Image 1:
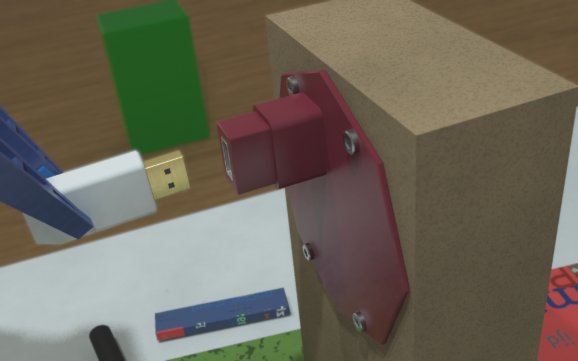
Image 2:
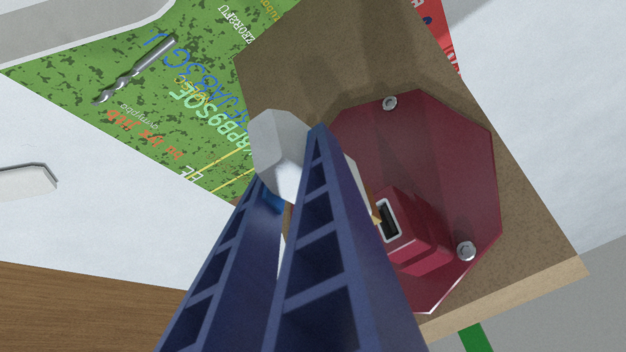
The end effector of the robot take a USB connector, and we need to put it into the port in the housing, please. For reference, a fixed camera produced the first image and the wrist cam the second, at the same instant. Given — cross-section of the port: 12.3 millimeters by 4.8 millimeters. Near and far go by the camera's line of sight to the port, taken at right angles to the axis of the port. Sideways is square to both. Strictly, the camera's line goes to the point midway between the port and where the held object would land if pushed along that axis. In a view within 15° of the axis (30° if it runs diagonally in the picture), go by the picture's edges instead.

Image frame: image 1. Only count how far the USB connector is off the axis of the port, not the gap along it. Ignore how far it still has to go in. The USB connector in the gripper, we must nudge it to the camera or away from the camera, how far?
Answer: To the camera, 1.2 mm.
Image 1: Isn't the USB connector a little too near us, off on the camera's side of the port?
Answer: No
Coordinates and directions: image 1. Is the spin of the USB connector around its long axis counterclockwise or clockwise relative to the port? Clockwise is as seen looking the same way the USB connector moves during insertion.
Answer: clockwise
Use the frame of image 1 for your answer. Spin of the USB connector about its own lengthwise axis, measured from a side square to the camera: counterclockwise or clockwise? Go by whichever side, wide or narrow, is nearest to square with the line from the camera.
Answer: clockwise
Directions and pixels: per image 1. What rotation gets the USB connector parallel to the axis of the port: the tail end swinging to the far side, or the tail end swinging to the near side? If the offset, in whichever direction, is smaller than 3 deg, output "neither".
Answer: neither
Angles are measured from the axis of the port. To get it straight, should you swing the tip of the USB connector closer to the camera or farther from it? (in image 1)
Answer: farther
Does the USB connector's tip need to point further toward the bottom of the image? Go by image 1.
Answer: Yes
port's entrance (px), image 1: [227, 158]
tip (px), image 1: [185, 168]
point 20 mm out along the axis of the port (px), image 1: [164, 176]
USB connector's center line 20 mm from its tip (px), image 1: [122, 189]
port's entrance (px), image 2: [385, 220]
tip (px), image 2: [369, 207]
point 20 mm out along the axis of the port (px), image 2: [355, 204]
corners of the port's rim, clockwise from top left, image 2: [372, 207], [385, 200], [399, 233], [386, 240]
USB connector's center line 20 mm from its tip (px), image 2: [333, 184]
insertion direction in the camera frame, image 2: [0.56, 0.30, 0.77]
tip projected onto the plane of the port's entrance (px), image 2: [389, 217]
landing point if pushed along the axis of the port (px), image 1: [225, 157]
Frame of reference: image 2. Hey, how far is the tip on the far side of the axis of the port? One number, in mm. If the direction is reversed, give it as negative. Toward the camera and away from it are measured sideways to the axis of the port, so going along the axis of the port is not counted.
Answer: -0.6
